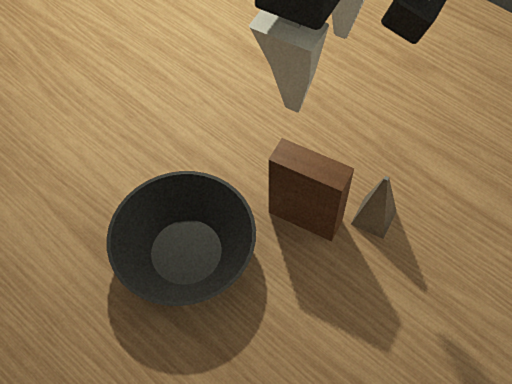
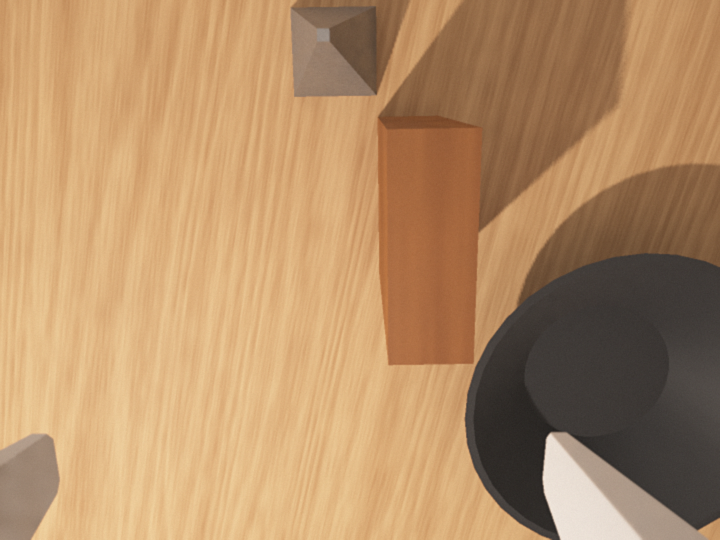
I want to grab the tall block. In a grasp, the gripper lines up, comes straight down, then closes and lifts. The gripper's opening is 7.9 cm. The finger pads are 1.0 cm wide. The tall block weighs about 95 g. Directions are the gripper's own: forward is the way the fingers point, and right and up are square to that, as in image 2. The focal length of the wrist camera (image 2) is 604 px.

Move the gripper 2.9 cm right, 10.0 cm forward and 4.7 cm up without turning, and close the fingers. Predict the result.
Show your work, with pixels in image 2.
Open fingertips: [291, 130] and [555, 129]
Their height above the table: 7.1 cm
Way in: clear.
The fingers overlap it by 2.3 cm from their tips.
Width at the pads: 2.4 cm
Once gripped, the pads press on it head-on.
Weight: about 95 g
Center of mass: [417, 219], 3.2 cm horizontally from the middle of where it's gripped
The pads can hold that.
Answer: It's held firmly, and lifts cleanly.
